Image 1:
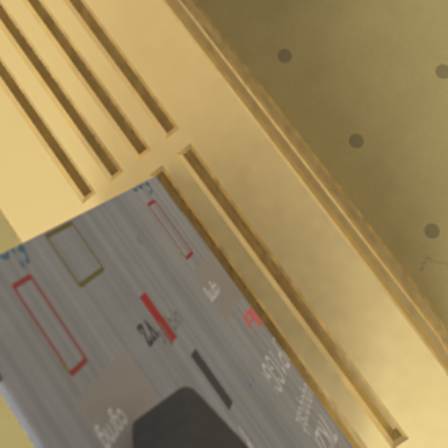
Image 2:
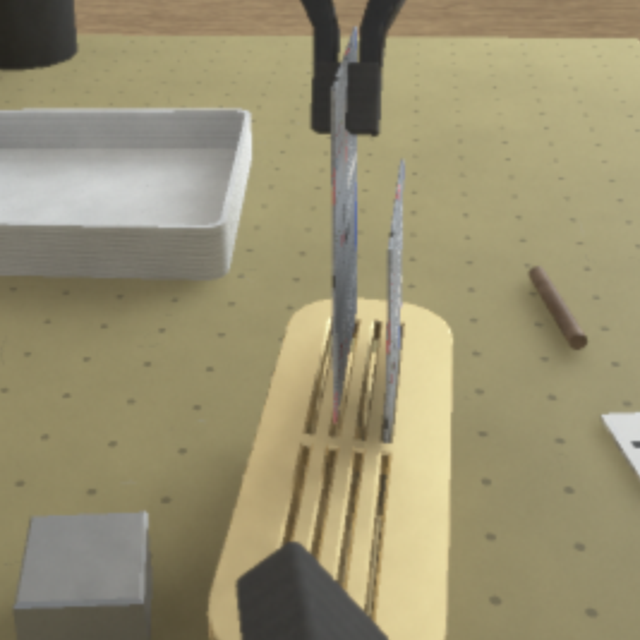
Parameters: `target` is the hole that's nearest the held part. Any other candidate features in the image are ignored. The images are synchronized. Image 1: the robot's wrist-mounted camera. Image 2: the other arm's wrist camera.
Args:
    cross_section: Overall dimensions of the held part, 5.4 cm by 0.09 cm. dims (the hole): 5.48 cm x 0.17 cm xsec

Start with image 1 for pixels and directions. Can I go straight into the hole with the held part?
Yes. It's lined up and straight, so push it straight in.
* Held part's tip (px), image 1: (254, 315)
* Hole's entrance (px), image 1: (257, 311)
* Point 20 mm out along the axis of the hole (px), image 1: (240, 344)
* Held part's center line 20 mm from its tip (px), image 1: (237, 349)
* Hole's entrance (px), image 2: (345, 372)
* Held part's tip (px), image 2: (345, 363)
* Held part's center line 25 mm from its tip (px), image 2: (345, 280)
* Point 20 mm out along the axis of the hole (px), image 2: (345, 307)
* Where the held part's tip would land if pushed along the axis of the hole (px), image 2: (345, 372)
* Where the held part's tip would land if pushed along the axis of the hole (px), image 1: (256, 311)
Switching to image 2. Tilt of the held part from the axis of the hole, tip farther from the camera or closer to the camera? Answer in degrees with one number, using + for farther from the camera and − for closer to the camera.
0
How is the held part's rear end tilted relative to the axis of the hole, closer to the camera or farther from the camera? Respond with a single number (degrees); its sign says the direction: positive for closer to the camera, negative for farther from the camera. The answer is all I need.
0
